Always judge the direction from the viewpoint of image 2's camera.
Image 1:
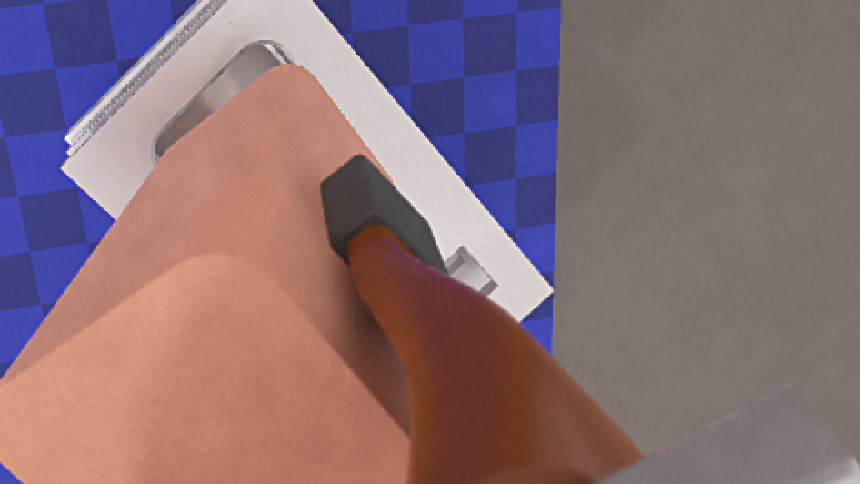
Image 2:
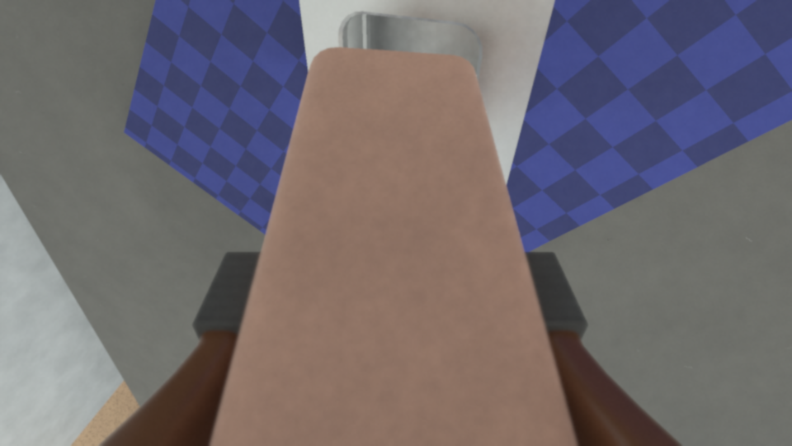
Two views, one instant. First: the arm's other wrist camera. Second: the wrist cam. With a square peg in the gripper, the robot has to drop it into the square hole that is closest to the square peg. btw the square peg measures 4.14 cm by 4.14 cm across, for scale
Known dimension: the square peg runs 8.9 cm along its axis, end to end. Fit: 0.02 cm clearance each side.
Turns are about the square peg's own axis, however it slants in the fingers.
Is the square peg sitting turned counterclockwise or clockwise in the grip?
Clockwise
